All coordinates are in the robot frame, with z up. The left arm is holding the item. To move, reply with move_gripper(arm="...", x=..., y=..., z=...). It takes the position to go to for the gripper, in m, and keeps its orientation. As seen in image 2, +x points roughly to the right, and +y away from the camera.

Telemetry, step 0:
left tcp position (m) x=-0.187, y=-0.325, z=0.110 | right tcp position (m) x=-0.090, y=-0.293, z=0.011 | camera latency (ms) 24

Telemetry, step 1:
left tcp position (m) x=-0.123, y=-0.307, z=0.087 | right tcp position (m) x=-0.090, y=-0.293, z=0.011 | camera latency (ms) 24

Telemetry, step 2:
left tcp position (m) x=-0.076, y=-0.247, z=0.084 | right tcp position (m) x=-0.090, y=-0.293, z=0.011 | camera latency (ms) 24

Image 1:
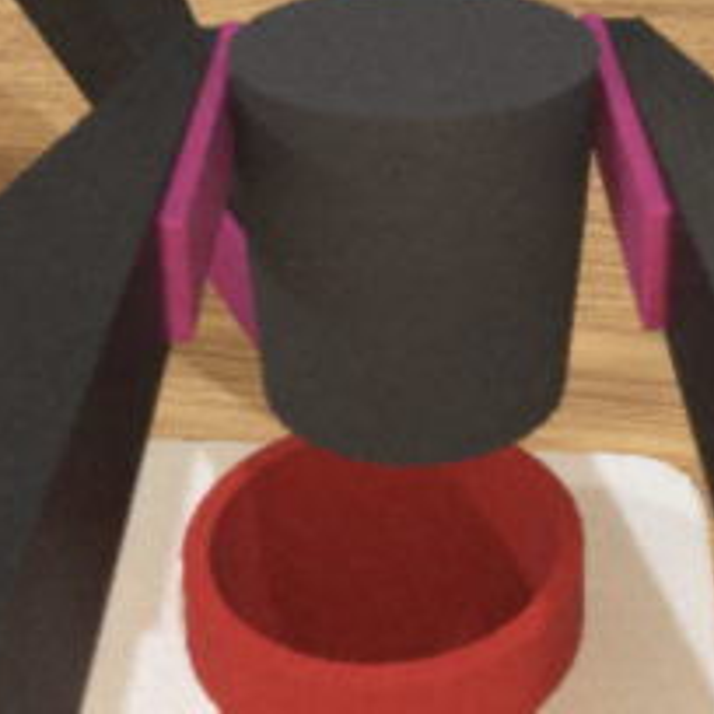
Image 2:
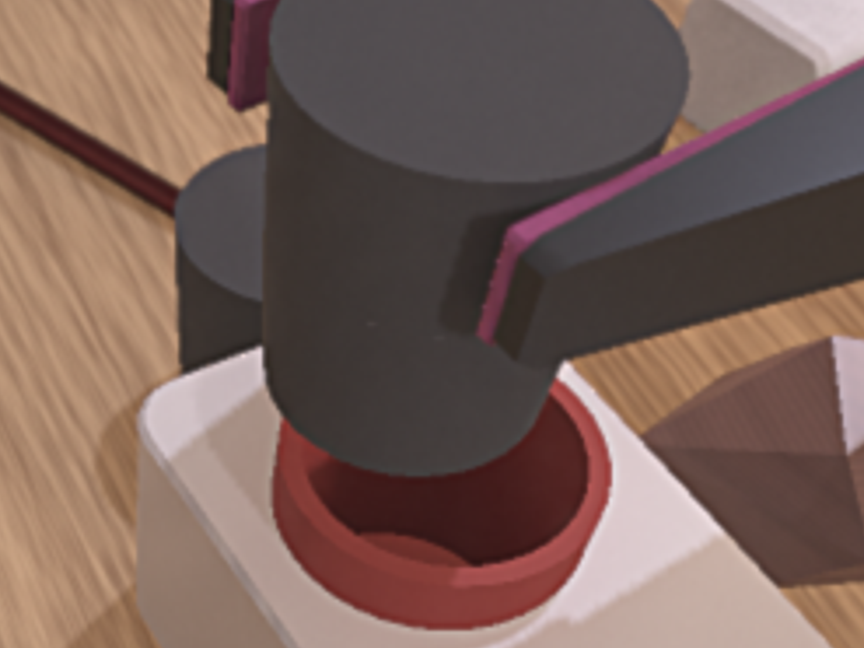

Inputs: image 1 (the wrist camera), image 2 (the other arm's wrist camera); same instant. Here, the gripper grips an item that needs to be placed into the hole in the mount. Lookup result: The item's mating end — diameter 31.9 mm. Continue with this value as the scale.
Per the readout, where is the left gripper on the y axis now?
-0.247

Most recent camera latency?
24 ms
